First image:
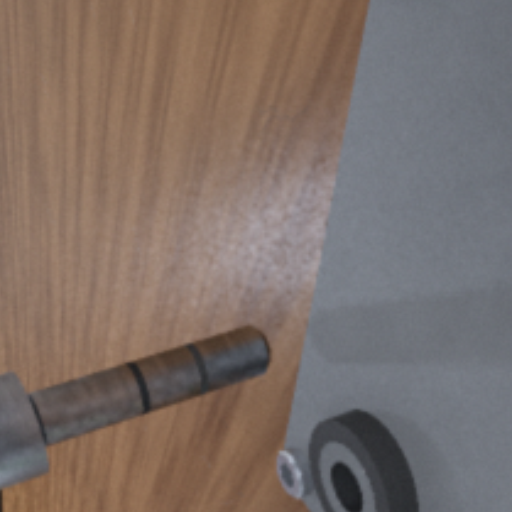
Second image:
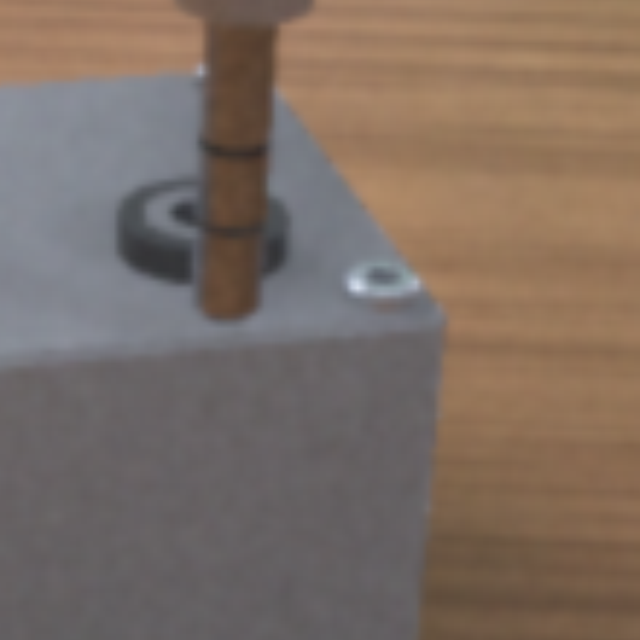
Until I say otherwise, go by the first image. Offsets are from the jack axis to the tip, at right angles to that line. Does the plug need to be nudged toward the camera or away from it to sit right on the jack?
Toward it
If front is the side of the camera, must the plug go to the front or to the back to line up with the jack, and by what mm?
To the front, 8.8 mm.
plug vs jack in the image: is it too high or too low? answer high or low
high
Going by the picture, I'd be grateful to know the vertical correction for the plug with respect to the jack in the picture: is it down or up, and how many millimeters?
Down, 19.0 mm
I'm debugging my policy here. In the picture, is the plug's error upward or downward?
Upward
